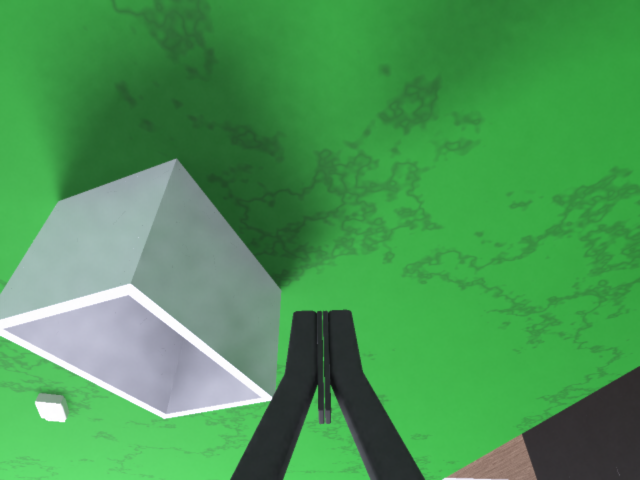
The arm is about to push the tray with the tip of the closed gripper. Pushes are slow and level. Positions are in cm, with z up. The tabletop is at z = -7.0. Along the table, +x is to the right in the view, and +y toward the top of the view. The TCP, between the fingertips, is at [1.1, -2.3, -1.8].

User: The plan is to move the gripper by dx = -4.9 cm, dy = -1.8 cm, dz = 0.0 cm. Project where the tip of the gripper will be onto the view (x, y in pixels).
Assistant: [190, 347]

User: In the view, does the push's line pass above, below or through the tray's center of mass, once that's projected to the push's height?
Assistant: Through it

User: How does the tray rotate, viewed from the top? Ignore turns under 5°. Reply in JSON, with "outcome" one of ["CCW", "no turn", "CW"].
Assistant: {"outcome": "no turn"}

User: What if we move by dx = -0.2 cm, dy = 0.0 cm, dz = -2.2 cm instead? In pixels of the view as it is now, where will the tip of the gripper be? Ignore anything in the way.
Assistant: [315, 268]

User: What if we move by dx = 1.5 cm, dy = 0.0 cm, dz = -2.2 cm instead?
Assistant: [359, 267]

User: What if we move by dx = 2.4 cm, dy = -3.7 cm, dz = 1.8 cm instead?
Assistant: [385, 412]

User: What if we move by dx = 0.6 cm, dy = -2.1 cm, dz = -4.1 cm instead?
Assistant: [334, 264]

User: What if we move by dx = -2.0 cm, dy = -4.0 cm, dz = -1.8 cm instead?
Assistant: [276, 333]

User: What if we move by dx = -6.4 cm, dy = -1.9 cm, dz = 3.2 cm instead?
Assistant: [125, 440]

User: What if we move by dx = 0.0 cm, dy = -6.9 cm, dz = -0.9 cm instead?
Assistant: [321, 379]

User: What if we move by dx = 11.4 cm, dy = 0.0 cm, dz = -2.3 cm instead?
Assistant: [621, 263]
